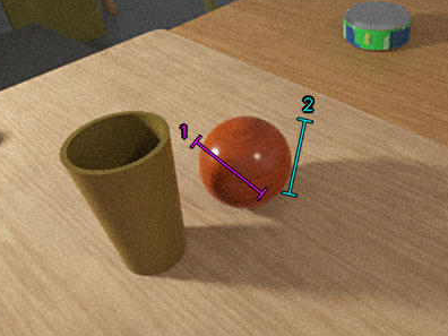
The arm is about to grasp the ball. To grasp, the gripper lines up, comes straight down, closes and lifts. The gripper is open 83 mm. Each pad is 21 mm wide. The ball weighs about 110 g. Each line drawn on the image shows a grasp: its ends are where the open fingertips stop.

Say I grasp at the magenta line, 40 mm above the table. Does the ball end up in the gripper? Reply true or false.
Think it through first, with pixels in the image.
Open fingertips: [195, 141] and [262, 193]
Way in: clear.
The fingers overlap it by 29 mm from their tips.
Width at the pads: 66 mm
Once gripped, the pads press on it about 15° from head-on.
Weight: about 110 g
Center of mass: [245, 162], 16 mm horizontally from the middle of where it's gripped
The pads can hold that.
Answer: true
